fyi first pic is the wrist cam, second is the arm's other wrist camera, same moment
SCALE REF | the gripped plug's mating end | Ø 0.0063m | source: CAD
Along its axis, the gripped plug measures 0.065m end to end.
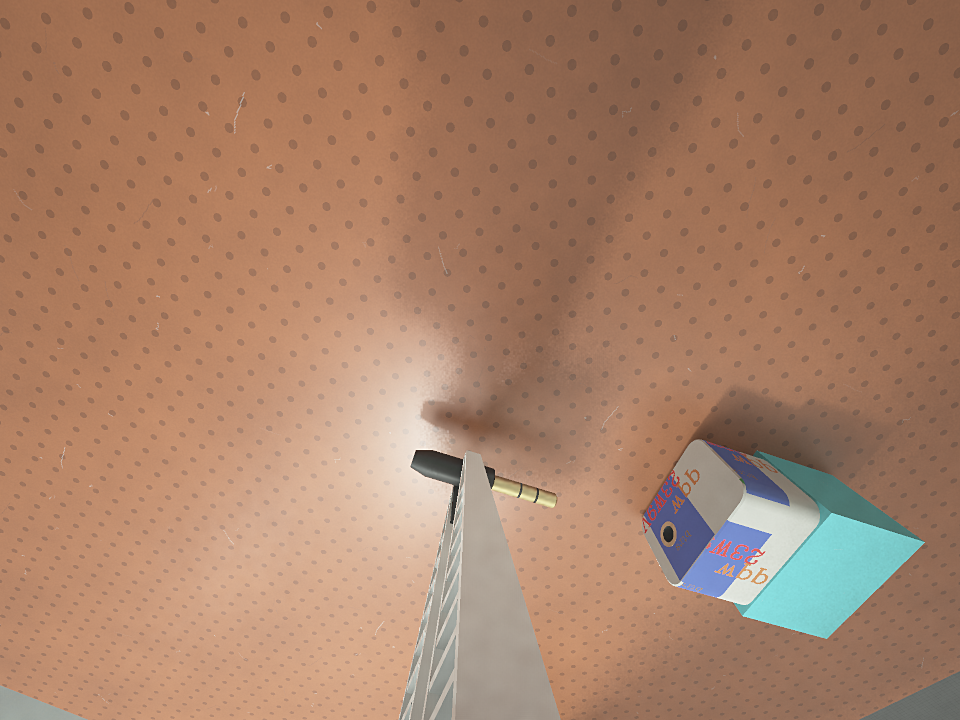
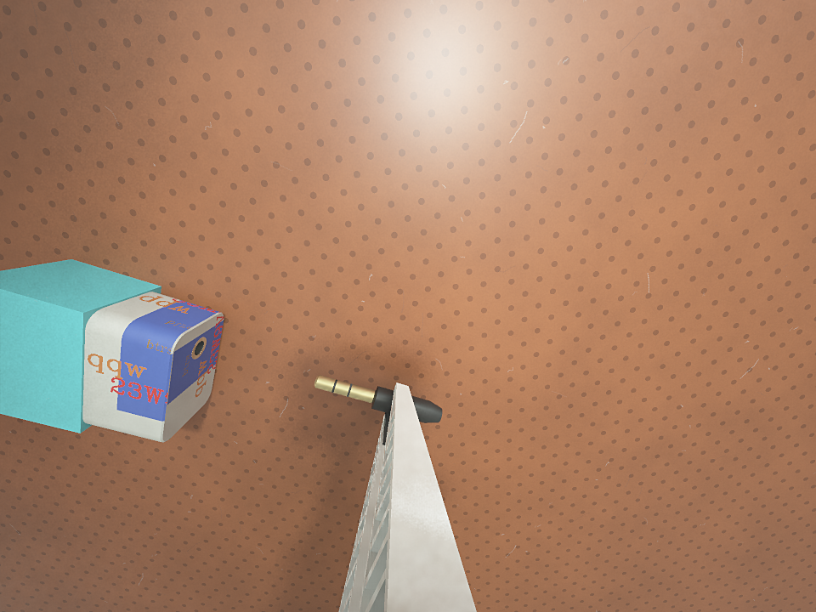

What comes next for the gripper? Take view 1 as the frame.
It's lined up and straight, so slide it straight in.
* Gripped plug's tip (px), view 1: (555, 501)
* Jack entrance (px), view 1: (668, 534)
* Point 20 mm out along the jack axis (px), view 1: (628, 522)
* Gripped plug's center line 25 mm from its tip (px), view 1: (501, 485)
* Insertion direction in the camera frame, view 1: [0.95, 0.31, 0.10]
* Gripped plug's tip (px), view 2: (315, 380)
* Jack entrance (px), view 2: (199, 348)
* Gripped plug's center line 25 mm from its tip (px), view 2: (365, 394)
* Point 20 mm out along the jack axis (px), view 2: (242, 360)
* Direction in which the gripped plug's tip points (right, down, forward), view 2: [-0.95, -0.30, -0.12]
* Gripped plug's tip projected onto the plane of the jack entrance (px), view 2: (199, 347)
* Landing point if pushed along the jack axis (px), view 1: (668, 534)
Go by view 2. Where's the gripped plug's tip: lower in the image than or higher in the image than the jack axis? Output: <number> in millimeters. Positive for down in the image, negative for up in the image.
-0.2
